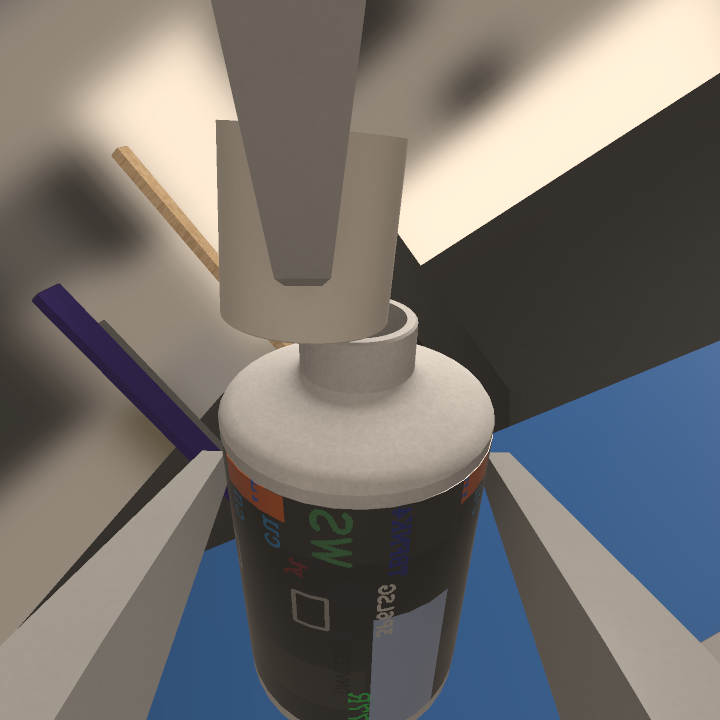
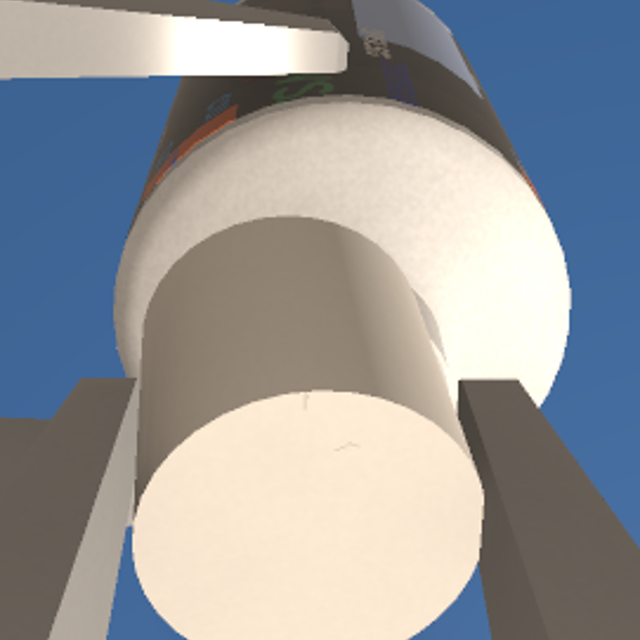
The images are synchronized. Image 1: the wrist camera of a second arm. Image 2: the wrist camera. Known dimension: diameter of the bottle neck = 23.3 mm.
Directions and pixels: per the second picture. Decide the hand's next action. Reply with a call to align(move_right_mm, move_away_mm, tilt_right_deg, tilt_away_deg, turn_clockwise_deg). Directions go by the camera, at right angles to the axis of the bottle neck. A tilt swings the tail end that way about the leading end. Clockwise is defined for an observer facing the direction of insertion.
align(6.8, 10.0, -5, -5, 0)
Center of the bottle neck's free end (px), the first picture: (358, 316)
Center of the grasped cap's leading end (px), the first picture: (305, 314)
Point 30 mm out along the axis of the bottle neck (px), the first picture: (360, 148)
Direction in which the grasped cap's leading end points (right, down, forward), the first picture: [-0.09, 0.92, 0.39]
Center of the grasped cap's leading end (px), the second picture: (282, 338)
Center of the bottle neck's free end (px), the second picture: (347, 401)
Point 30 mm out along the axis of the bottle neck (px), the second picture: (360, 588)
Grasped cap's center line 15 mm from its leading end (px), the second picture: (295, 427)
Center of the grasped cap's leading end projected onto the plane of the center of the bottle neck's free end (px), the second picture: (282, 321)
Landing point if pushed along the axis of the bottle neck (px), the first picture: (306, 333)
